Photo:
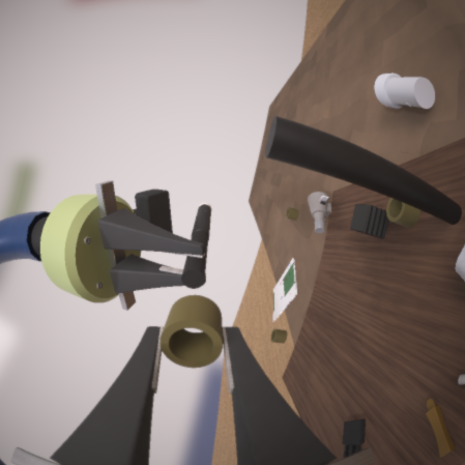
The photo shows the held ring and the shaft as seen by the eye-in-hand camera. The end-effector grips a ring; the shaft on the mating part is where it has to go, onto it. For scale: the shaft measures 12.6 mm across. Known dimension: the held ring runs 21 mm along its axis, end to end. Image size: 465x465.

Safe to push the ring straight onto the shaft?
Not yet. Tilt the ring's back end 12° farther from the camera, pivoting on its leading end. Shift the ring 3.9 mm left and 3.4 mm closer to the camera. Then slide it straight on.
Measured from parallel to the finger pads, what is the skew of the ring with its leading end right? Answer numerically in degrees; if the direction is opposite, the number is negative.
5
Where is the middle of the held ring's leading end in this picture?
(195, 317)
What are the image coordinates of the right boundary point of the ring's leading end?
(221, 321)
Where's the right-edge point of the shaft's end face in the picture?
(204, 281)
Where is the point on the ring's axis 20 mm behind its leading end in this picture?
(191, 344)
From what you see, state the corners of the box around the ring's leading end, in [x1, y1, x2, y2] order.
[169, 294, 221, 338]
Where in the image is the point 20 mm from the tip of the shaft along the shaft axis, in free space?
(188, 303)
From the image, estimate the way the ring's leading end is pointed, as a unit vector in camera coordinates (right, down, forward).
[0.08, -0.19, 0.98]
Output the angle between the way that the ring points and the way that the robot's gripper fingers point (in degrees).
12°
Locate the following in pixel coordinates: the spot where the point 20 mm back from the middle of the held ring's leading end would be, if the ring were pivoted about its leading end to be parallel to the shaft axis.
(191, 351)
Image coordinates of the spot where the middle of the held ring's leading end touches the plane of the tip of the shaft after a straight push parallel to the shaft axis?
(199, 285)
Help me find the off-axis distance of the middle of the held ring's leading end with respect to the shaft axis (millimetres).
5.2 mm
